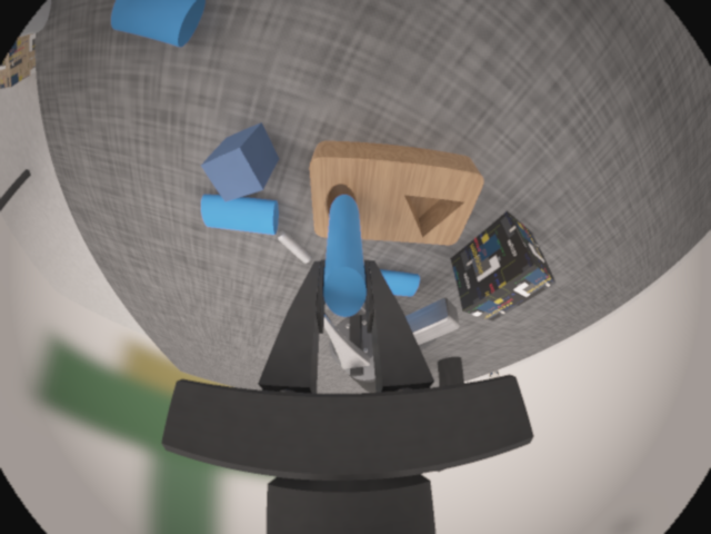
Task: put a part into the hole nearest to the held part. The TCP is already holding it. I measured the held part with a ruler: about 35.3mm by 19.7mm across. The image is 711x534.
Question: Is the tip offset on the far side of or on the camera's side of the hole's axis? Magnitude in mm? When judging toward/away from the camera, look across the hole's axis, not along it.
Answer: 0.0 mm
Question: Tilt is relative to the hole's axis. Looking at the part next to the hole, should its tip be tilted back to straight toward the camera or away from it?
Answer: Its tip should be tilted back toward the camera.
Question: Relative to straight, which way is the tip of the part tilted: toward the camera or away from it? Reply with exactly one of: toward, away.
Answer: away
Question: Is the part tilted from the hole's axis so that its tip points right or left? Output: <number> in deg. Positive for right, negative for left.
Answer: -2
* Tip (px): x=344, y=218
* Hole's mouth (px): x=340, y=205
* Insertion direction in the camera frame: [0.02, -0.79, 0.61]
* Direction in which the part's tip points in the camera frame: [-0.04, -0.68, 0.73]
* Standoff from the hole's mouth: 12.8 mm
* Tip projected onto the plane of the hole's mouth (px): x=345, y=206
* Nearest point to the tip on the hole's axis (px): x=339, y=217
